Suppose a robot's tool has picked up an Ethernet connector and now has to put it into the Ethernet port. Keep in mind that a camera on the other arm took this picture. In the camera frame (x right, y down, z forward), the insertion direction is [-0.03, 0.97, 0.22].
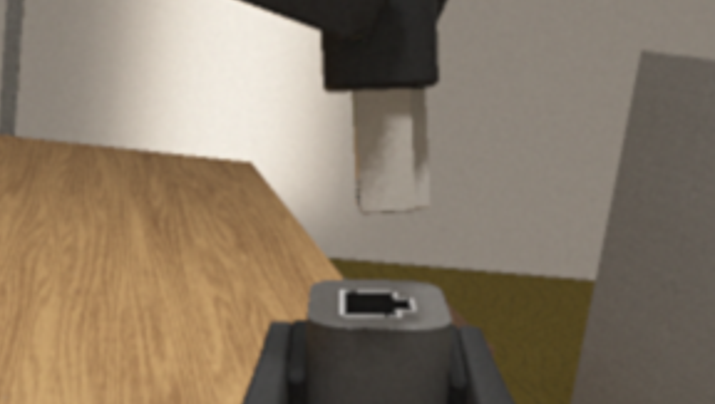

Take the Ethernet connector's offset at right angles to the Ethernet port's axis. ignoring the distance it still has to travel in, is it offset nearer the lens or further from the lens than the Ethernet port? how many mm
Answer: nearer the lens, 11.4 mm
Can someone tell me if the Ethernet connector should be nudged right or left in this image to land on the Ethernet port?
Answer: It should be nudged left.
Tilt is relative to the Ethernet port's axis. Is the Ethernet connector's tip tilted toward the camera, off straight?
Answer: Yes.
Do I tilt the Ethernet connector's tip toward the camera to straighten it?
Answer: No.
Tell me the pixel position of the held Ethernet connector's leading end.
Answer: [384, 209]
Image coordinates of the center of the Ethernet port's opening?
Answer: [369, 303]
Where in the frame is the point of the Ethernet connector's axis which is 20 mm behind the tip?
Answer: [377, 48]
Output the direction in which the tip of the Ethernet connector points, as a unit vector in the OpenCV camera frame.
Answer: [0.05, 0.99, 0.13]
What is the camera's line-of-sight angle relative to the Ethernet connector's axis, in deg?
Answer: 85°
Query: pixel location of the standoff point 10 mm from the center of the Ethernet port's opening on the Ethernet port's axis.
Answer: [372, 233]
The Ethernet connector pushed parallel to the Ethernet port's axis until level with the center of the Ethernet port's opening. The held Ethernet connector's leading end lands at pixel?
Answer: [380, 326]
